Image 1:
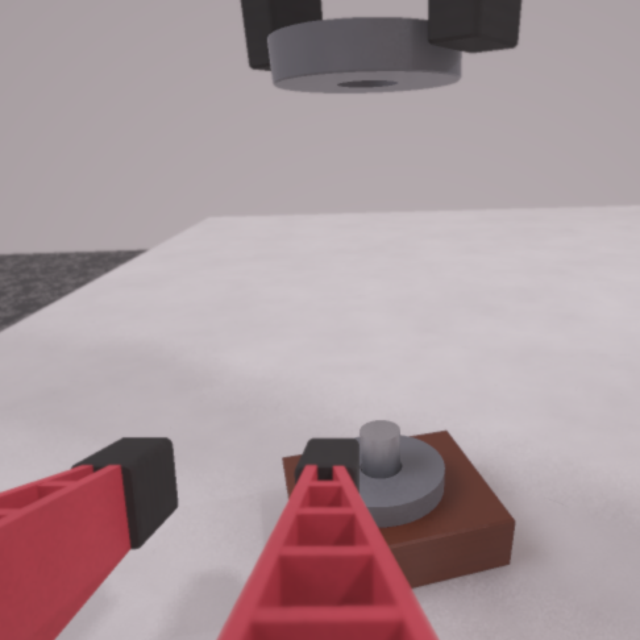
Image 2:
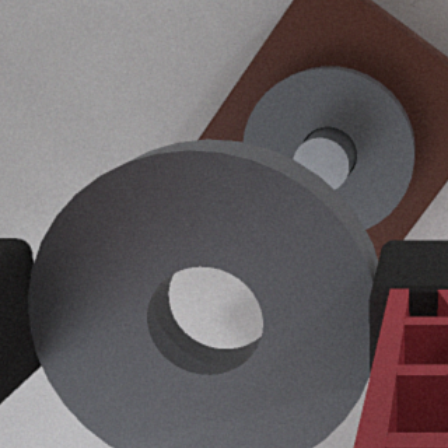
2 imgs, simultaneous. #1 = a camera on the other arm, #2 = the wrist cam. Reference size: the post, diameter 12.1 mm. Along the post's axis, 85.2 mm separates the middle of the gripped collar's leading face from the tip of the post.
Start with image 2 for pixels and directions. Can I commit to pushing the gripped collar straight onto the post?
Yes. It's lined up and straight, so push it straight on.
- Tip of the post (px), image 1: (379, 430)
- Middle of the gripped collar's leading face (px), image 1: (367, 84)
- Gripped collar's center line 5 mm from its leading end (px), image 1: (366, 54)
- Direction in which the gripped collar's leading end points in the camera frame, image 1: [0.03, 0.87, 0.48]
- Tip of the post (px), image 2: (320, 165)
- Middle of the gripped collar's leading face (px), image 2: (223, 299)
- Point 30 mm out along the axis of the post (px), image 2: (297, 197)
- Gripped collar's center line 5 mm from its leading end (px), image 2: (211, 313)
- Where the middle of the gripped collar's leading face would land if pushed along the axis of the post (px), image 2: (321, 165)
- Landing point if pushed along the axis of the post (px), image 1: (380, 430)
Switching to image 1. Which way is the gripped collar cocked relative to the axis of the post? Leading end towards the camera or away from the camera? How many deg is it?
1° towards
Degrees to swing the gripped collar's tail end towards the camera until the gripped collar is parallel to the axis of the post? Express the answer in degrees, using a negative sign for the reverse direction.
+1
